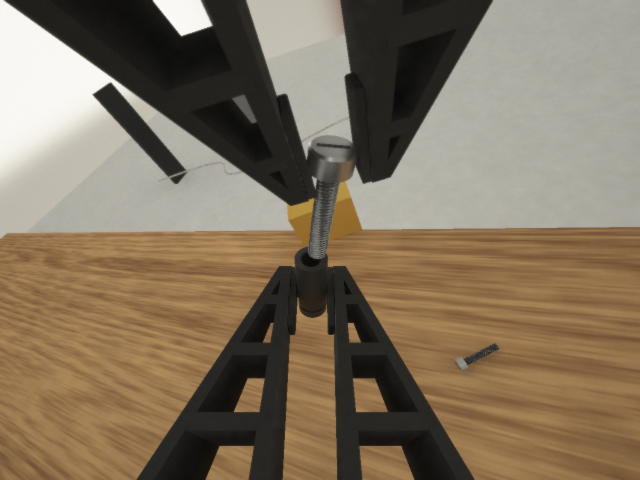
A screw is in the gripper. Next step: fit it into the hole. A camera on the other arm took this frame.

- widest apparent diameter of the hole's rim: 20 px
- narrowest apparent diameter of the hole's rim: 15 px
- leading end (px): (316, 252)
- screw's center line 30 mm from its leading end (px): (333, 148)
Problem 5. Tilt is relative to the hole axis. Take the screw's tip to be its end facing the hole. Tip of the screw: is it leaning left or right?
Left.
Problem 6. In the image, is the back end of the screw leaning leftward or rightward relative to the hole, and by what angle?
Rightward, 6.5°
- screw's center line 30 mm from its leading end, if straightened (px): (315, 145)
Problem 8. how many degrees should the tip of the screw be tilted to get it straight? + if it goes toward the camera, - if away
+1.8°
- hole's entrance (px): (311, 258)
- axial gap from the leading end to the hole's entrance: 1.2 mm
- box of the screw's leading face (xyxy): [307, 245, 325, 259]
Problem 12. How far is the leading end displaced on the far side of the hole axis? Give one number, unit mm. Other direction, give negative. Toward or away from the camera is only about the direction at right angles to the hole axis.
1.0
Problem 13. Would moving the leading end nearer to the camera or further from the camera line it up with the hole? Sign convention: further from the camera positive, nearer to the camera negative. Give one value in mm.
-1.0
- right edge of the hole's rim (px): (321, 258)
